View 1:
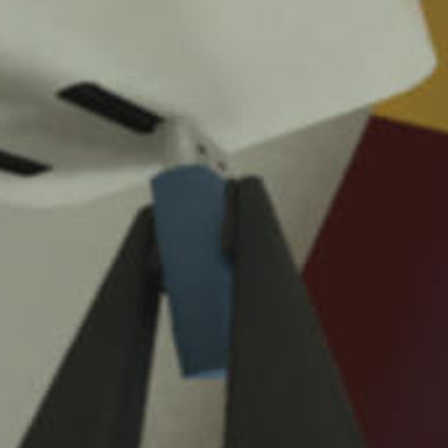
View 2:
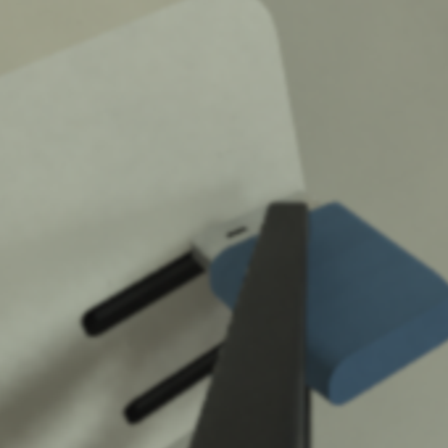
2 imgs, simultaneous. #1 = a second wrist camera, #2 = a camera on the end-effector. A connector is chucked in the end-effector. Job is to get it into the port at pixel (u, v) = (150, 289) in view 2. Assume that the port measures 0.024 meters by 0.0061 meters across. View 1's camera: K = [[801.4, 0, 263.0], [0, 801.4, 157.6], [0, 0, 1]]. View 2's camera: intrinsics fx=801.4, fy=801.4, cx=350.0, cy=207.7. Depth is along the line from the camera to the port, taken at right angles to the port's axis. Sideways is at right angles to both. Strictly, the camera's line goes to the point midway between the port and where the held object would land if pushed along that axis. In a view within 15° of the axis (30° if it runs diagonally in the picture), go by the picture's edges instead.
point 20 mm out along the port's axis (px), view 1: (140, 243)
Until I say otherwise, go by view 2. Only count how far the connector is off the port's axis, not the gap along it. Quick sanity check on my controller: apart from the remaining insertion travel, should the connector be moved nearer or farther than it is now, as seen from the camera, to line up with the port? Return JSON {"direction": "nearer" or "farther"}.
{"direction": "nearer"}
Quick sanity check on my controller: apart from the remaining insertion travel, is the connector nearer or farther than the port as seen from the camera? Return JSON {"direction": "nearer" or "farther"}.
{"direction": "farther"}
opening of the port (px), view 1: (118, 110)
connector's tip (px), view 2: (250, 223)
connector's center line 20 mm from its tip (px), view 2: (322, 283)
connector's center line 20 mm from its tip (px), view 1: (213, 257)
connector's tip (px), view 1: (193, 140)
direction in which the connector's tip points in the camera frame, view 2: [-0.63, -0.45, 0.63]
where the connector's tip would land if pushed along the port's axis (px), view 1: (192, 138)
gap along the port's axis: 0.3 mm
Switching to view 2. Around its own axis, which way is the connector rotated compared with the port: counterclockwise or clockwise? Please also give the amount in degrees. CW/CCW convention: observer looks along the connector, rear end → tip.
8 deg clockwise
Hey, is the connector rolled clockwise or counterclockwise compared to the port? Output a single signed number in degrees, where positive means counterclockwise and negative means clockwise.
-8
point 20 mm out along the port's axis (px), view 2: (216, 357)
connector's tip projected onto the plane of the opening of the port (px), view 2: (250, 222)
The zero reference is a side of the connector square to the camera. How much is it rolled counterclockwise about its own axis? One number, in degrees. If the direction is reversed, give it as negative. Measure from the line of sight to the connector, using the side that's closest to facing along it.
-36
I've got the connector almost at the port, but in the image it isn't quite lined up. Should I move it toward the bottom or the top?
bottom
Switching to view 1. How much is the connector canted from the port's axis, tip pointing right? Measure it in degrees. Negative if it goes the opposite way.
1
